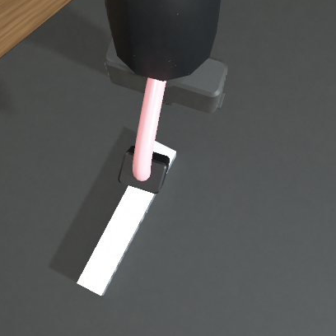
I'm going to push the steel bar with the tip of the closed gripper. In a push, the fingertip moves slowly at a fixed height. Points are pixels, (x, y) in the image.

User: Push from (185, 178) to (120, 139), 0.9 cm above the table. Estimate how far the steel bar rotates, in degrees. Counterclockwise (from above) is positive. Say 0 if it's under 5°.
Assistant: 34
